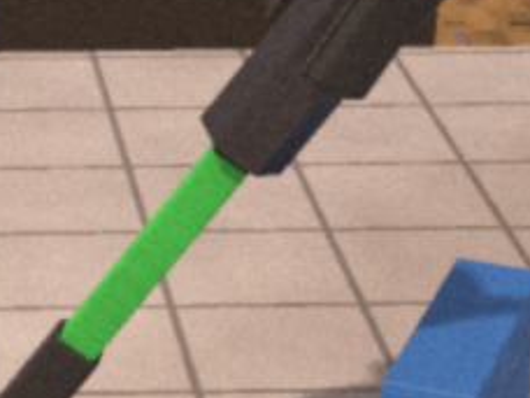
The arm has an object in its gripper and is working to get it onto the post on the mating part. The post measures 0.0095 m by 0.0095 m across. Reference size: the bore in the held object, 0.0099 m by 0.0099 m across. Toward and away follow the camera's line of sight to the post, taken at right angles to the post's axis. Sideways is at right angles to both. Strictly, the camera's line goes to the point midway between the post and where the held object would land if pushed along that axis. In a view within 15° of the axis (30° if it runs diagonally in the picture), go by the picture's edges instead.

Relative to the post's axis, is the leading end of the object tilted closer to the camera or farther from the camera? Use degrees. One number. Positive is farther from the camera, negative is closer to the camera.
0.1
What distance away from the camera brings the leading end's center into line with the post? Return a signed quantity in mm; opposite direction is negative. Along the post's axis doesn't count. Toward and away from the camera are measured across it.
0
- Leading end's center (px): [239, 147]
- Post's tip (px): [232, 156]
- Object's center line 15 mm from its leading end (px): [281, 96]
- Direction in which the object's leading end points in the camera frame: [-0.53, 0.71, 0.46]
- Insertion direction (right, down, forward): [-0.53, 0.71, 0.46]
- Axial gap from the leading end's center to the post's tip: 3 mm
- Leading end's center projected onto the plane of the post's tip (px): [231, 156]
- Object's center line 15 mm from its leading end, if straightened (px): [281, 96]
